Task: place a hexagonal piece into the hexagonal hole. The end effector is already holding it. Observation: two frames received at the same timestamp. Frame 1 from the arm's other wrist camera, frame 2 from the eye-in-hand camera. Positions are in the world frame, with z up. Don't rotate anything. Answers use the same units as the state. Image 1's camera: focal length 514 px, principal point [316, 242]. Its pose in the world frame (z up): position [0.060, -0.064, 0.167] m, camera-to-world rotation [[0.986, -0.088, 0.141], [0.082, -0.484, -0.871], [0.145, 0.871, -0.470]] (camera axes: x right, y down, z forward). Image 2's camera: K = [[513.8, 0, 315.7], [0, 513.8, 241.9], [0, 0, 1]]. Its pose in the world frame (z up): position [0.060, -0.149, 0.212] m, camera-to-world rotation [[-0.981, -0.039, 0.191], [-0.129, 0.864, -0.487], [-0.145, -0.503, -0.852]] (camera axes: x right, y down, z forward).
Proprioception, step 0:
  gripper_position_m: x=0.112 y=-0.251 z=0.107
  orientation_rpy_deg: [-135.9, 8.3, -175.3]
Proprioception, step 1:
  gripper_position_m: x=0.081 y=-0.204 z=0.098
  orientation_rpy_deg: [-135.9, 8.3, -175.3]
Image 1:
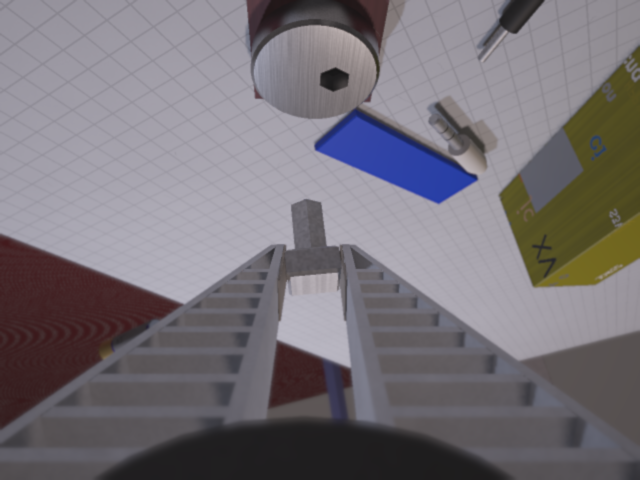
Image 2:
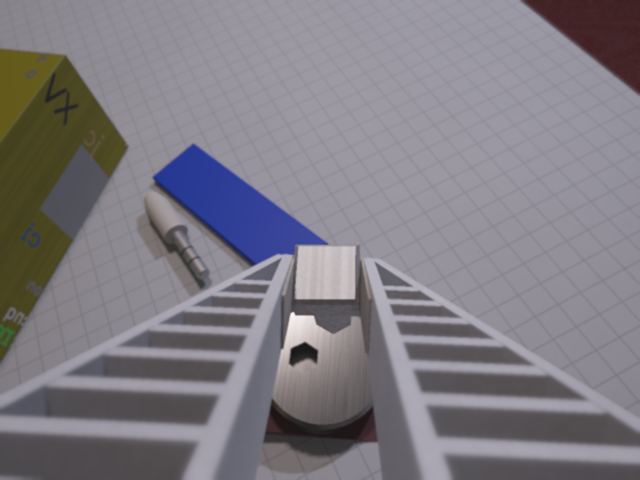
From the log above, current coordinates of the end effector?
x=0.081 y=-0.204 z=0.098

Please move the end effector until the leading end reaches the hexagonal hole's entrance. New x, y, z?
x=0.101 y=-0.210 z=0.036

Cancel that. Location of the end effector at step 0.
x=0.112 y=-0.251 z=0.107

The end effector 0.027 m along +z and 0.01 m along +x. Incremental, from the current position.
x=0.010 y=0.000 z=0.027
